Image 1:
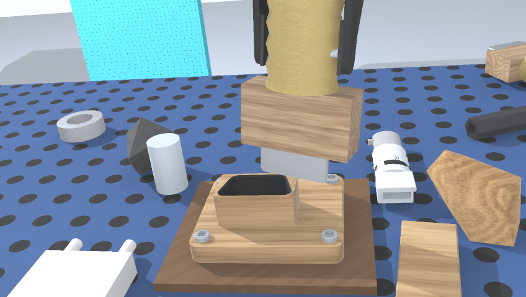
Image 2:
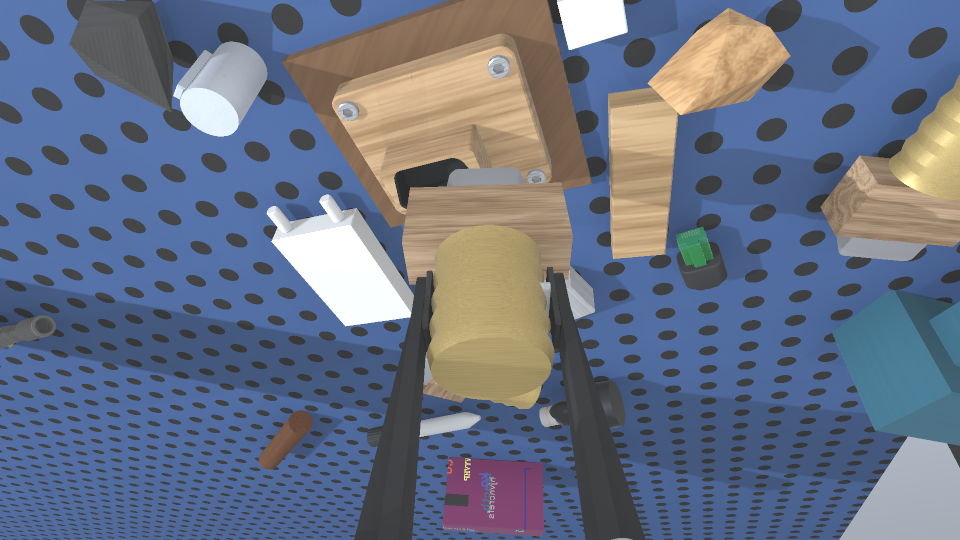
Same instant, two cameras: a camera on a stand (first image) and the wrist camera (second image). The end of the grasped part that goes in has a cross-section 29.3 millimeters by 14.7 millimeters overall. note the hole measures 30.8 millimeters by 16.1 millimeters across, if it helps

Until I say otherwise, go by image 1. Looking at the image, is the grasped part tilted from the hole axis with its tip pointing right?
No
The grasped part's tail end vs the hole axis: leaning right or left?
Right
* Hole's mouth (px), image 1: (256, 184)
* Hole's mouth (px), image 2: (434, 183)
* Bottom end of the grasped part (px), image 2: (485, 186)
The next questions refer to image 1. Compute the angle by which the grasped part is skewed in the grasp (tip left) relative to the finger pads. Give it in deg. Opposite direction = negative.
0
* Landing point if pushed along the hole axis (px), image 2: (486, 172)
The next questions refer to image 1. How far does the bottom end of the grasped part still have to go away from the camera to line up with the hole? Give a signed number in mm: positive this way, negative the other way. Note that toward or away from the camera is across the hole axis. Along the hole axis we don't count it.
4
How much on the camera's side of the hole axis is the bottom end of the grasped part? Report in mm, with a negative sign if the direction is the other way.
4
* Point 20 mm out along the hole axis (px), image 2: (427, 224)
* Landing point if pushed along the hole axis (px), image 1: (299, 184)
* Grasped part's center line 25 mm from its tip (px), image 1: (300, 114)
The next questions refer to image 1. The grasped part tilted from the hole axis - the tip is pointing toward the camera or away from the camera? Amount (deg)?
4° toward
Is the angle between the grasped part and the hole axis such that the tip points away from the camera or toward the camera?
Toward
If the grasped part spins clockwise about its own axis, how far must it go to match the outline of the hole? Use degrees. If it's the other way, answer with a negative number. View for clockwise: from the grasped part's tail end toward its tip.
-17
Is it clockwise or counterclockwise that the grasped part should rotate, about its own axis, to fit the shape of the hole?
Counterclockwise
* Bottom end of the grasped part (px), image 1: (298, 170)
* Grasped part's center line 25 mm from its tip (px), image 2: (487, 234)
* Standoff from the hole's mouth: 7 mm
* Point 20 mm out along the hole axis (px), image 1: (251, 143)
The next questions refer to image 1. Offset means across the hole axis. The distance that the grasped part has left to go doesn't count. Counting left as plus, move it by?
19 mm
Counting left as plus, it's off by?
-19 mm
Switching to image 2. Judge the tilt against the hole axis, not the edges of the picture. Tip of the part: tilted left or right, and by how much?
Left by 3°
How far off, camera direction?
8 mm too close to the camera.
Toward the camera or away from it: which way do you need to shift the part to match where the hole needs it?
Away
